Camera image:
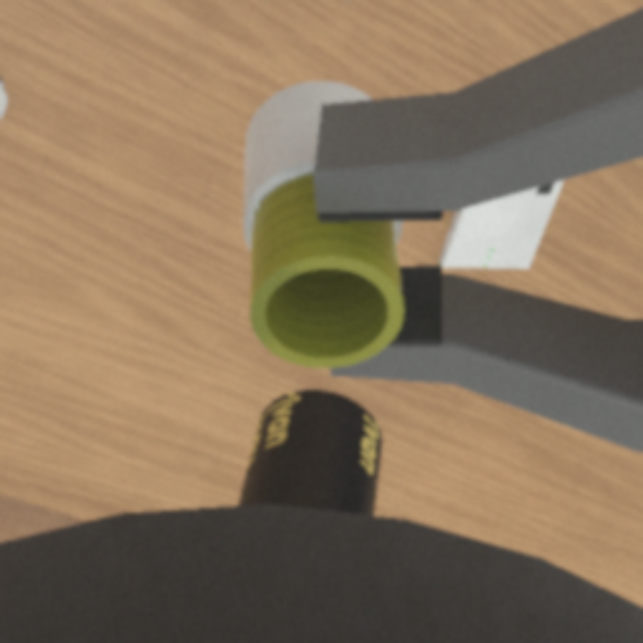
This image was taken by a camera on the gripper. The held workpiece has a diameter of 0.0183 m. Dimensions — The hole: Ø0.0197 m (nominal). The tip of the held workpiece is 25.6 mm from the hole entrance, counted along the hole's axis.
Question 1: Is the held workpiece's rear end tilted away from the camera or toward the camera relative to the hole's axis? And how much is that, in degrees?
Toward, 7.2°
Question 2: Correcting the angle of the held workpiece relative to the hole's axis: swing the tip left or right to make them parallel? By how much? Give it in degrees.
Left, 8.1°
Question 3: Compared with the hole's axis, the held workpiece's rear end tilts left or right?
Left
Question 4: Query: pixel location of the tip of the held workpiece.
(319, 436)
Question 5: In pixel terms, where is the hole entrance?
(326, 314)
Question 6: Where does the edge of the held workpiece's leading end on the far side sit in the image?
(320, 482)
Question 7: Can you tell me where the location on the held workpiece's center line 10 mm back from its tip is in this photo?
(310, 485)
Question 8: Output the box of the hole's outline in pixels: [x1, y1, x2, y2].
[265, 268, 388, 358]
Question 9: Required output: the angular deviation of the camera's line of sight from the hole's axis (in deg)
43.6°
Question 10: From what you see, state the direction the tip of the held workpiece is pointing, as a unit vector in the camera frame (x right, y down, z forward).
[0.16, -0.57, 0.81]
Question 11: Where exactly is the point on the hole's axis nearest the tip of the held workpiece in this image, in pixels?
(332, 437)
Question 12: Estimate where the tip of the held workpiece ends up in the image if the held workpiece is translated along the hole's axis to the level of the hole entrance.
(315, 314)
